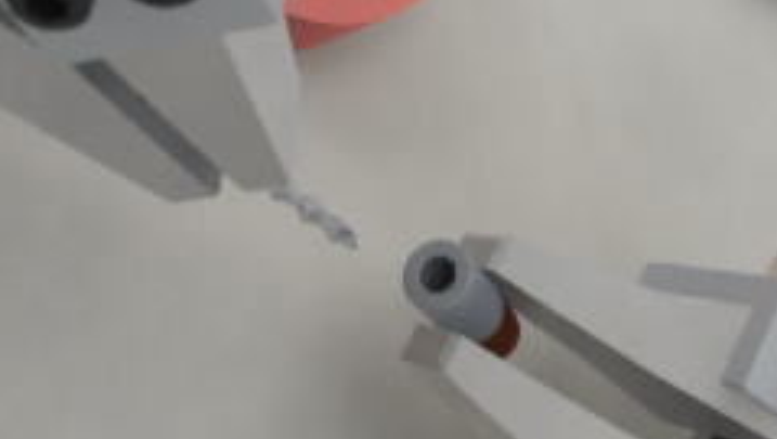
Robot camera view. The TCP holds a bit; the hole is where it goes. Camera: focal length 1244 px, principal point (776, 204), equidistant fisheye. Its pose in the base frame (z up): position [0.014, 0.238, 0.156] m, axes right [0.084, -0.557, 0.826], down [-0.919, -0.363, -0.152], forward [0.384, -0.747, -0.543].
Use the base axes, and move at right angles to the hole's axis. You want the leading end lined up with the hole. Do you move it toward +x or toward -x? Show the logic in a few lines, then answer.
Move to the right ≈ 11.5 mm, along [0.08, -0.52, 0.85]
Move toward the bottom of the picture ≈ 4.0 mm, along [-1.00, -0.04, 0.07]
x: 11.5 × 0.08 + 4.0 × -1.0 = -3.1 mm
Answer: -x

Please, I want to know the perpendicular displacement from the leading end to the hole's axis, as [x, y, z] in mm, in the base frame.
[-3.0, -6.1, 10.1]

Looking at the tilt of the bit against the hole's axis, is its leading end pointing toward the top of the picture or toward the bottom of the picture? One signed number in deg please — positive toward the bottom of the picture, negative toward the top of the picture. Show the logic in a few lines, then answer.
Leading end at (348, 241)
10 mm back along its center line: (316, 217)
If it were straight, that would be at (316, 208)
The difference has a component of 8.3 px toward the bottom of the picture
At about 8.37 px/mm, that's 8.3 / 8.37 = 1.0 mm
Its back end leans asin(1.0 / 10) = 6° that way, so its leading end points toward the top of the picture
Answer: -6

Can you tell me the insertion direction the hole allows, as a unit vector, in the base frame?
[0.00, -0.86, -0.52]

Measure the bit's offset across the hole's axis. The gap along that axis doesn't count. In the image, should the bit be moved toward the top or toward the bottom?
Bottom

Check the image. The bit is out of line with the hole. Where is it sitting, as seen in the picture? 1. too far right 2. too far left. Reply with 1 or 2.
2

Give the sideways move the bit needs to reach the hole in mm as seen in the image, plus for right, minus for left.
+11.5 mm

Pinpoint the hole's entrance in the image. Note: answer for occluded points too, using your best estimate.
(436, 273)

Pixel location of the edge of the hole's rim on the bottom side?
(434, 292)

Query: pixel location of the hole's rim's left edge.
(418, 273)

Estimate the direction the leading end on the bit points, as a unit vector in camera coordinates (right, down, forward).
[0.04, 0.30, 0.95]

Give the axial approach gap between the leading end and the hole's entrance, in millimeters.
0.5

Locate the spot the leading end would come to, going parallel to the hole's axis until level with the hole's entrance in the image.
(349, 242)
